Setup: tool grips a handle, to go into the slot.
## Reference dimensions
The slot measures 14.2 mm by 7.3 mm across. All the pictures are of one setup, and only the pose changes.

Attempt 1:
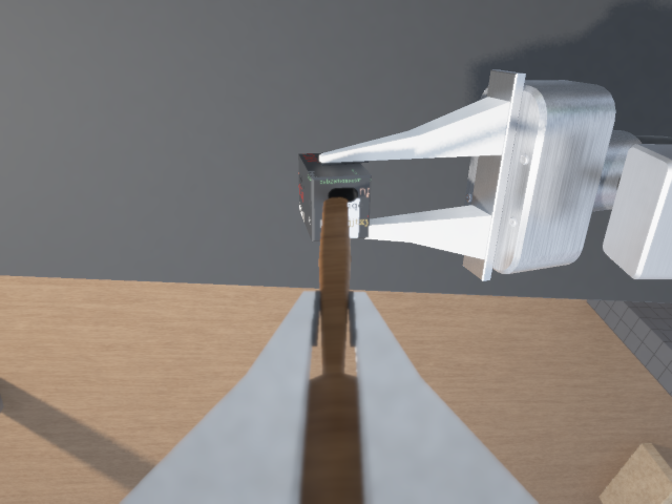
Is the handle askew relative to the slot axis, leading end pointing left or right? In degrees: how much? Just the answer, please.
Right, 11.7 degrees
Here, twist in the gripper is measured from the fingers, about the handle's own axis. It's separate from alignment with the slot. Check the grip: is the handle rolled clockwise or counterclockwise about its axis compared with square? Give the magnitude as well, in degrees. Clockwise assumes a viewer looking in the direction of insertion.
Counterclockwise, 5.6 degrees
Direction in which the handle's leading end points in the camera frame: [0.00, -0.43, 0.90]
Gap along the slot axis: 2 mm

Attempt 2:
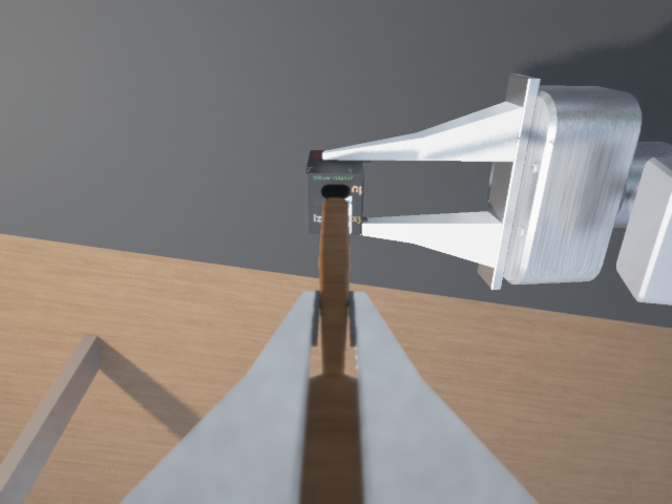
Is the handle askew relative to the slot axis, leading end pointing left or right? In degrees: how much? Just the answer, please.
0.0 degrees
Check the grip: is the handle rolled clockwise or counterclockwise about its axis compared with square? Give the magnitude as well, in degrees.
0.0 degrees
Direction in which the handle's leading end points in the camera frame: [0.00, -0.43, 0.90]
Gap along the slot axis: 12 mm

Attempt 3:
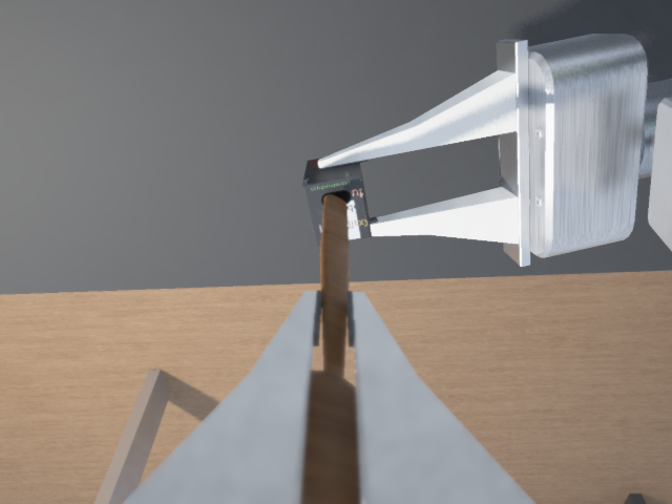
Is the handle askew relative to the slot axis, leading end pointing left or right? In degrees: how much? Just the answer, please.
0.0 degrees
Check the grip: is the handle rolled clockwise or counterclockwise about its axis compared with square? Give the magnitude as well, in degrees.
Clockwise, 26.8 degrees
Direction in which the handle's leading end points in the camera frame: [0.00, -0.43, 0.90]
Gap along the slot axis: 5 mm

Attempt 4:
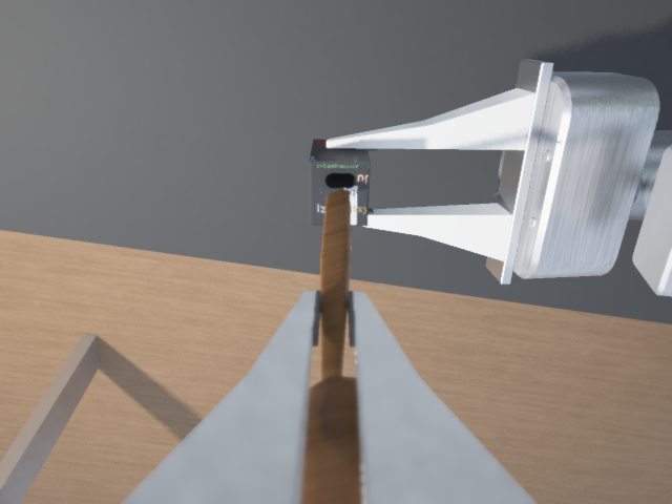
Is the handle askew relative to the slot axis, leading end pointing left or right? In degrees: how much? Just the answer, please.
Right, 0.8 degrees
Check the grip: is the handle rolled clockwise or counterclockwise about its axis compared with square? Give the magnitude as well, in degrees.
Counterclockwise, 20.9 degrees
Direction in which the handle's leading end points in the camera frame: [0.02, -0.46, 0.89]
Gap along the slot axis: 5 mm

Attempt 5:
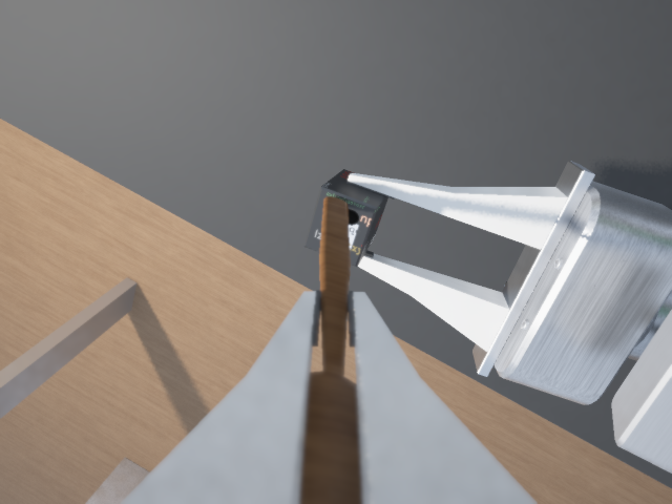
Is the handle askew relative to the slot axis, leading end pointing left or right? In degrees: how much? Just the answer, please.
Left, 14.1 degrees
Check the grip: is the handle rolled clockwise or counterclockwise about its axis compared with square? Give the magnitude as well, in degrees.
Clockwise, 18.2 degrees
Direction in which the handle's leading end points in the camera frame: [0.00, -0.43, 0.90]
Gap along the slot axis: 1 mm

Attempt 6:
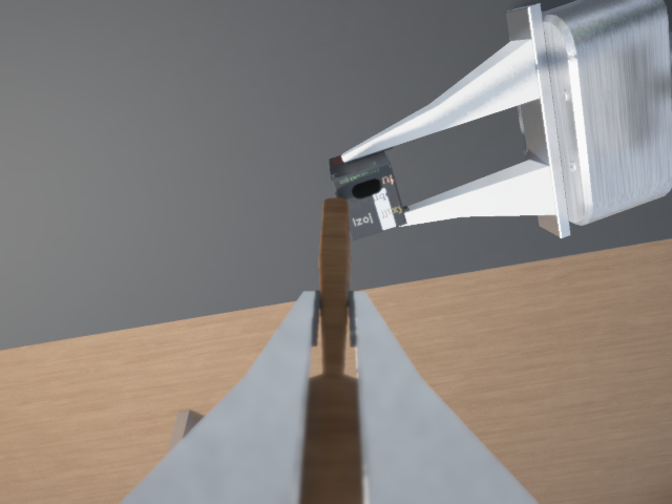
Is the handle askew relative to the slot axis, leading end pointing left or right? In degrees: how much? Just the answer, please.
Right, 2.5 degrees
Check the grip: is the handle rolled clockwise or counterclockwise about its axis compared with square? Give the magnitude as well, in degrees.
0.0 degrees
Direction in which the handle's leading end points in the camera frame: [0.00, -0.43, 0.90]
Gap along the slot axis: 1 mm

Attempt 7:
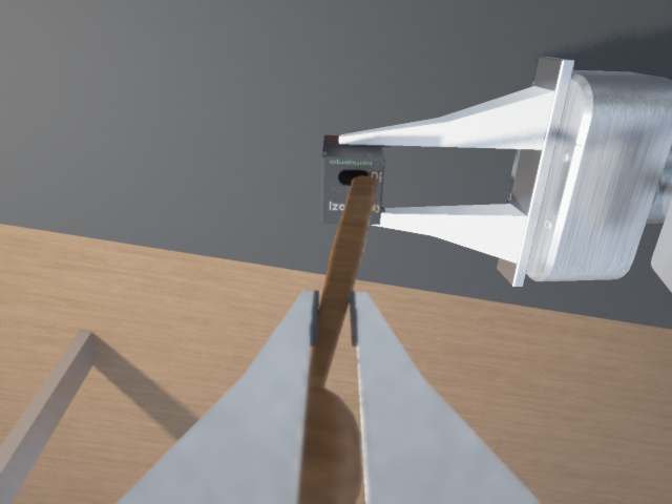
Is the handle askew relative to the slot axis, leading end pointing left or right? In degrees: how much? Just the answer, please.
Right, 9.4 degrees
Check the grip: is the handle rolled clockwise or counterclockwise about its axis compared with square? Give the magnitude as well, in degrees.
Counterclockwise, 0.5 degrees
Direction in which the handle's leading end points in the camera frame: [0.15, -0.53, 0.84]
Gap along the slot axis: 1 mm

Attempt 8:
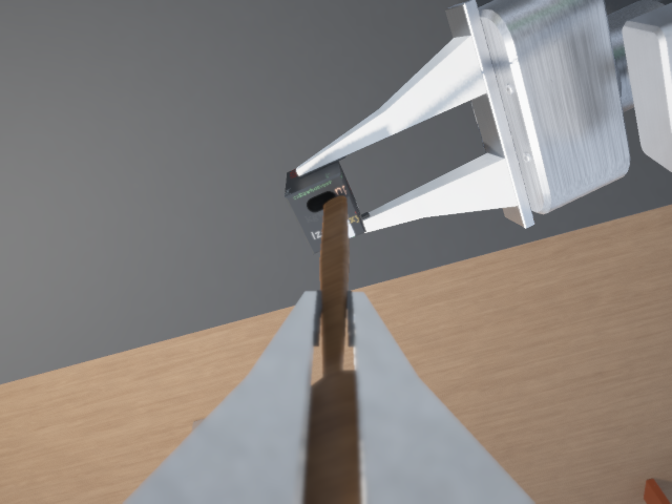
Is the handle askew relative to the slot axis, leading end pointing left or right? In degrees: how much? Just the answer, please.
Right, 4.2 degrees
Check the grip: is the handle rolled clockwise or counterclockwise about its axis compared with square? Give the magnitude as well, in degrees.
Counterclockwise, 27.4 degrees
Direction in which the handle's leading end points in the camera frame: [0.00, -0.43, 0.90]
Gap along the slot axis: 0 mm
